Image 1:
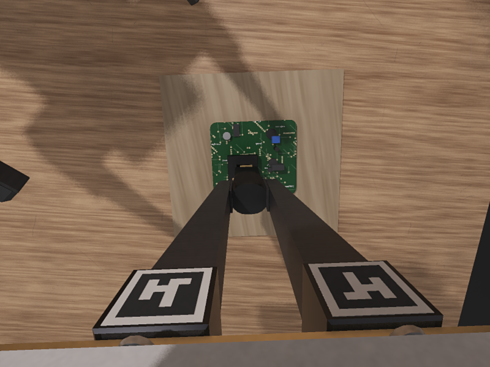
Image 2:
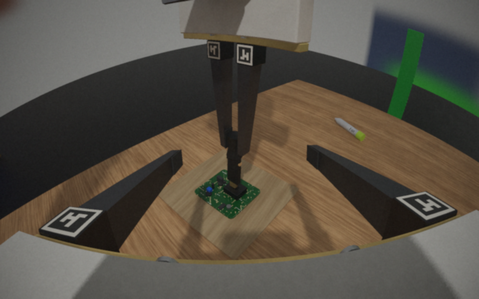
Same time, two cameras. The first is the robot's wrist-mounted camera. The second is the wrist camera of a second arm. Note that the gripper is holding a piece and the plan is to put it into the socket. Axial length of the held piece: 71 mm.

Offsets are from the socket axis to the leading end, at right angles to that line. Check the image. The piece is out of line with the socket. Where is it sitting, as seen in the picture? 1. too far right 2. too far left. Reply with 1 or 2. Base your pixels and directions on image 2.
2

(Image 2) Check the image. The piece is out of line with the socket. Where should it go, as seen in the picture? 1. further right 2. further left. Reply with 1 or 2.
1

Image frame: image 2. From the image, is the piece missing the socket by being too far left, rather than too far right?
Yes

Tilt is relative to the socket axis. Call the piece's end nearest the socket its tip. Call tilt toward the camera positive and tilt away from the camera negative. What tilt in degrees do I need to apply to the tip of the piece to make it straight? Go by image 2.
-2°

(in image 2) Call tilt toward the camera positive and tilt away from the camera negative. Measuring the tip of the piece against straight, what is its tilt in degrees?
+2°

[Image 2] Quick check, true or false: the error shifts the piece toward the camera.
False

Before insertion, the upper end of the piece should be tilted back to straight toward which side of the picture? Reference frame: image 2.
Left
